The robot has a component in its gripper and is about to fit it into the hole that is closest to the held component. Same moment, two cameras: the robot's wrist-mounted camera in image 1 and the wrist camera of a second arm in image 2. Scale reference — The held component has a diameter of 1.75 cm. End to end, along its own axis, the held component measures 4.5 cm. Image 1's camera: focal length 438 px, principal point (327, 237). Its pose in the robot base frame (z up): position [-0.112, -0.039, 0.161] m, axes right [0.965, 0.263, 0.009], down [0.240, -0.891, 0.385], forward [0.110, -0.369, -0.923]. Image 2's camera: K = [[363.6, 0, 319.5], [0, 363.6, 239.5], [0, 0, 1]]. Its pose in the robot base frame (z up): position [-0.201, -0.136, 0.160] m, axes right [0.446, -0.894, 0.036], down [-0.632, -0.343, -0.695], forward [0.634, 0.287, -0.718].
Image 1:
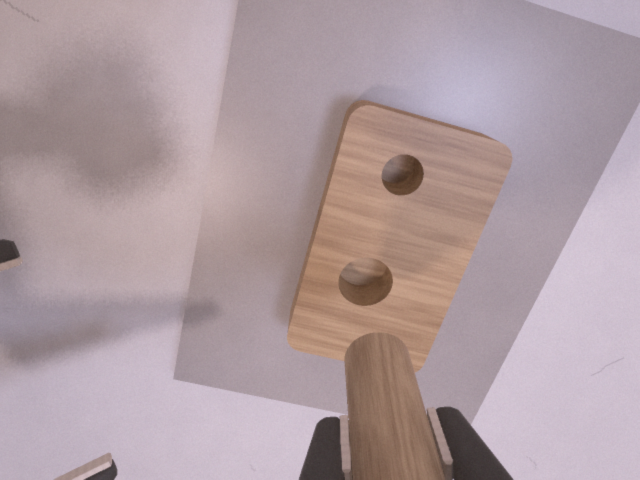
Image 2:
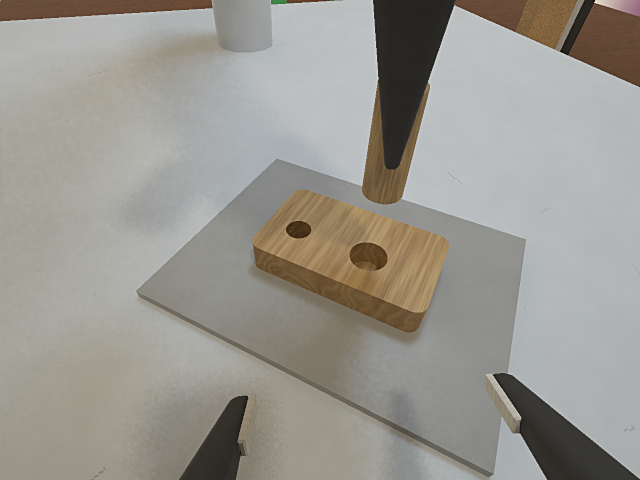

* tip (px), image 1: (376, 359)
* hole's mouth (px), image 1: (365, 282)
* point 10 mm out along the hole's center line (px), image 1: (368, 296)
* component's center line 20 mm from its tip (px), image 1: (386, 416)
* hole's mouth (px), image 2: (368, 256)
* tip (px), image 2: (382, 191)
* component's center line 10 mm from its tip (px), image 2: (386, 171)
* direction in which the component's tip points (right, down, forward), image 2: [-0.04, 0.70, 0.72]
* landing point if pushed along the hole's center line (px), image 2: (368, 257)
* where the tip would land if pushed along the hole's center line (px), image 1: (363, 283)
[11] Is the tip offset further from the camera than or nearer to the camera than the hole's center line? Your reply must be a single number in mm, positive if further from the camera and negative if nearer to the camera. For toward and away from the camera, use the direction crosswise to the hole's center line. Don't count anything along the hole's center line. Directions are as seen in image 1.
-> 0.1
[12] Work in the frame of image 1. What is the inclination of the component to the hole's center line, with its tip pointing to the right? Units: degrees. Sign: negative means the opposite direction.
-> 0
